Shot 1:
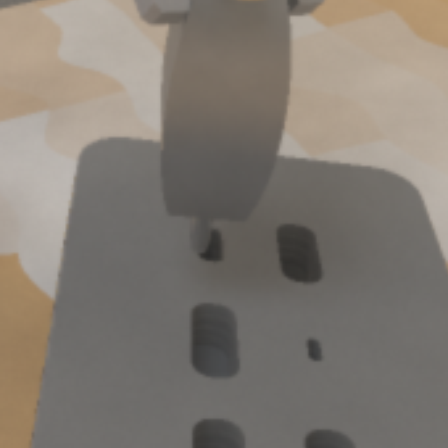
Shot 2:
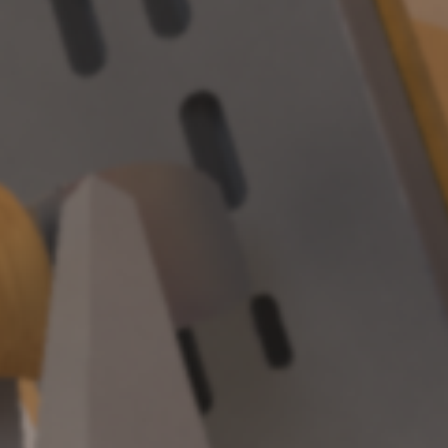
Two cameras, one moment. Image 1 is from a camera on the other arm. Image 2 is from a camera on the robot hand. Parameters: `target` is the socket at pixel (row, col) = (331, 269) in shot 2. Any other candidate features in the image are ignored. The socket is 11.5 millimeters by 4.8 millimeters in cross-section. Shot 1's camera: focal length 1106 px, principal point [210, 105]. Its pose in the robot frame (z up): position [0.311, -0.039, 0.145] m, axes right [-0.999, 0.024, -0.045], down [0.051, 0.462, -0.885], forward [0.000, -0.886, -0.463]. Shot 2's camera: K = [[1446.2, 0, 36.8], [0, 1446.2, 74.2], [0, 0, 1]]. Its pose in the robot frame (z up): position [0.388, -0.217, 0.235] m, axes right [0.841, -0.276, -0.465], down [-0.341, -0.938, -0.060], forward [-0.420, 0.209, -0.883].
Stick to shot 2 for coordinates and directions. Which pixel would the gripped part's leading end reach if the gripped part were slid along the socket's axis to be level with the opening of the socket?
[264, 237]

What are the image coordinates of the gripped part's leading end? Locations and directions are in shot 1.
[197, 239]

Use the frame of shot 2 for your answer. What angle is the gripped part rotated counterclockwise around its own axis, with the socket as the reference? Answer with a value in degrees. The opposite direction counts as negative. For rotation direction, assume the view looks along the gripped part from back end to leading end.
1

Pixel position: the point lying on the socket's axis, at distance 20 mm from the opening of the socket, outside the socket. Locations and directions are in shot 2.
[200, 352]

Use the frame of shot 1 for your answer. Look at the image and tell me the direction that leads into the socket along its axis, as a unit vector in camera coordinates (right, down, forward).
[-0.15, 0.88, 0.45]

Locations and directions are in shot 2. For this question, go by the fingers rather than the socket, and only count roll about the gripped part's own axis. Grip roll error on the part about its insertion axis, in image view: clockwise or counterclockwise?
clockwise

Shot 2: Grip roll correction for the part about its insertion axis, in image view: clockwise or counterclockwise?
counterclockwise

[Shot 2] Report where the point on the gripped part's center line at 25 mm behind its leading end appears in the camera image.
[137, 259]

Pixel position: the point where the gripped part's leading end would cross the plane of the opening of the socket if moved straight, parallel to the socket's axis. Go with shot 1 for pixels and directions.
[189, 283]

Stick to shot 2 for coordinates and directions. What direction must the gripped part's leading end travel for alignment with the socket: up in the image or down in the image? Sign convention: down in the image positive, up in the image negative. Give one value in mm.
14.0

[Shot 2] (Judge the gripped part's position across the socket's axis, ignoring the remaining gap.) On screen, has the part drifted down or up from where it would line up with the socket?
Up

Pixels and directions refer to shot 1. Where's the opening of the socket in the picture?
[210, 242]

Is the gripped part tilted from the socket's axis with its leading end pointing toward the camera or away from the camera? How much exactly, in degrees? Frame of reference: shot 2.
1° away

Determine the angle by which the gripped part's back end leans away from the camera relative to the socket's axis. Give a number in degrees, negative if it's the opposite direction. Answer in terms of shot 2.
-1

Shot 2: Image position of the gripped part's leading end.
[232, 243]

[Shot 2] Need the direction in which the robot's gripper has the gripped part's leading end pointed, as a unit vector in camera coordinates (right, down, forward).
[0.61, 0.01, 0.79]

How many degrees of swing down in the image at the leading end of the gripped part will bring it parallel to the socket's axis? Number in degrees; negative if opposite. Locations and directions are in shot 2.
-1
